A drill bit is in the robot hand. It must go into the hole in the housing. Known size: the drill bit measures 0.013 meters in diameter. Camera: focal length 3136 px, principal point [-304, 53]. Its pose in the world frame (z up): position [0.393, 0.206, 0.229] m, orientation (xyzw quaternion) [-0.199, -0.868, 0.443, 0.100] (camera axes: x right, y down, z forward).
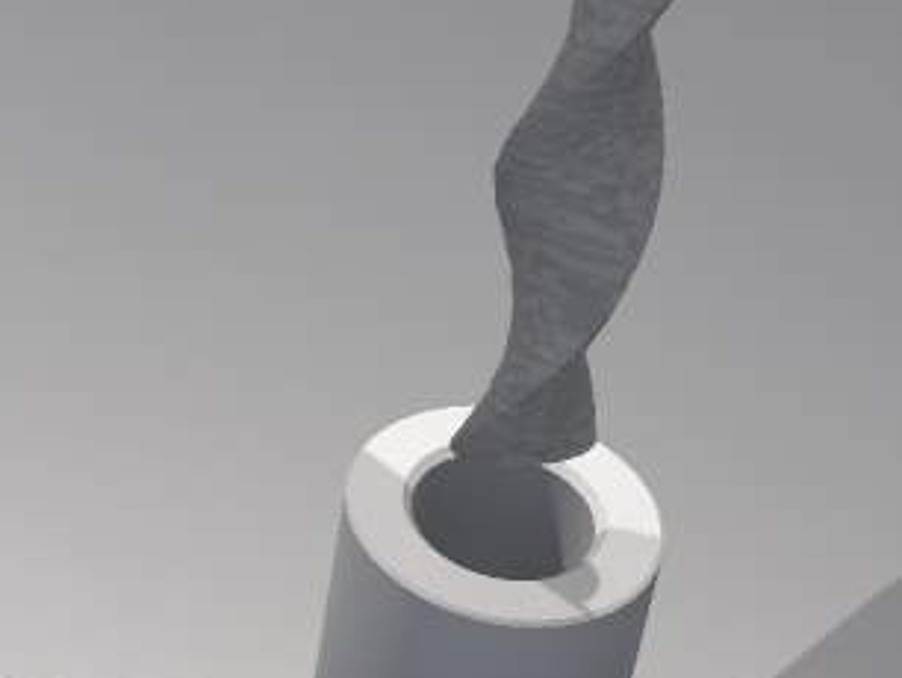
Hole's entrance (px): [504, 508]
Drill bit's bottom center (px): [523, 442]
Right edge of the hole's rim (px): [596, 530]
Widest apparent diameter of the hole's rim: 188 px
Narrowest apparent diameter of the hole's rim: 122 px
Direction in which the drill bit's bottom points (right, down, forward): [0.00, 0.81, 0.59]
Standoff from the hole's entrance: 8.2 mm
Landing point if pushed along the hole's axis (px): [508, 512]

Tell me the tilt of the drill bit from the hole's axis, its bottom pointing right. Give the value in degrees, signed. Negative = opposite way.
0

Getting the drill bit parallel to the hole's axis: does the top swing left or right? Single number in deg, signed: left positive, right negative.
0

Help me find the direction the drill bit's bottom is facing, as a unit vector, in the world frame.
[0.00, 0.00, -1.00]

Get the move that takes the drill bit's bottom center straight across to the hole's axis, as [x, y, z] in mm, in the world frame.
[0.1, -0.5, 0.0]

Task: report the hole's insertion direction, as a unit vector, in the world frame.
[0.00, 0.00, -1.00]

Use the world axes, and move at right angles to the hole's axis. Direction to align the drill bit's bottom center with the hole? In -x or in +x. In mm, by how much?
0.1 mm +x
